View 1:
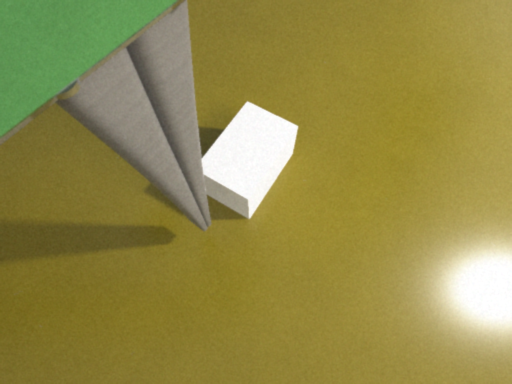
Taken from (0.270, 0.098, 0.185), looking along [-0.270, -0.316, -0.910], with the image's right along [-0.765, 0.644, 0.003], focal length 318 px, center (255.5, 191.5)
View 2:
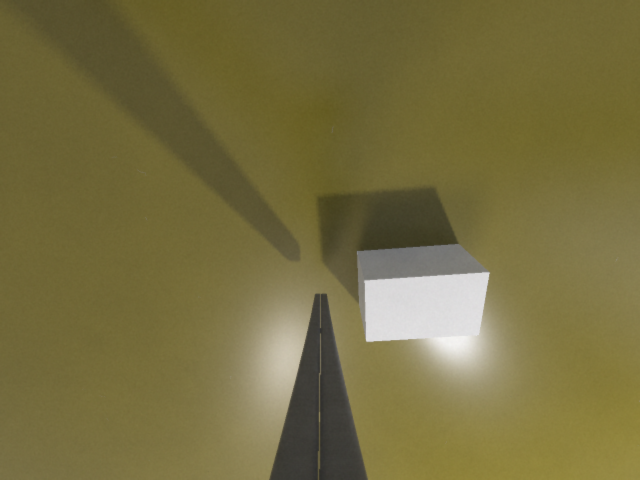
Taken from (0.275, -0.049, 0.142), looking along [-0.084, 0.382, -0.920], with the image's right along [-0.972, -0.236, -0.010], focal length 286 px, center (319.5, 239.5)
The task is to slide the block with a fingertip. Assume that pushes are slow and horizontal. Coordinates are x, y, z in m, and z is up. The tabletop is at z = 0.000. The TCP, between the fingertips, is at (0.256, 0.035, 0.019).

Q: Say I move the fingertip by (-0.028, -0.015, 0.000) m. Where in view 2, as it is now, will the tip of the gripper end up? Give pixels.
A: (381, 287)

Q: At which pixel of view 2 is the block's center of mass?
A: (414, 290)

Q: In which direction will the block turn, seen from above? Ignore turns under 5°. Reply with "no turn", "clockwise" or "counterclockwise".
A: clockwise

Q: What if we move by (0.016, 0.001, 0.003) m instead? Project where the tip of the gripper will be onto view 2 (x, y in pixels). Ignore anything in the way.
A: (289, 298)

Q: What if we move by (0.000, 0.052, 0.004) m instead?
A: (299, 379)

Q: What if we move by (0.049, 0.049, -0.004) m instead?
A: (218, 348)

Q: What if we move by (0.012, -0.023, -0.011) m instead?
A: (309, 247)

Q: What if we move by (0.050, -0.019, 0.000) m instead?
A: (228, 246)

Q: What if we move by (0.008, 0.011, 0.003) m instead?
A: (300, 317)
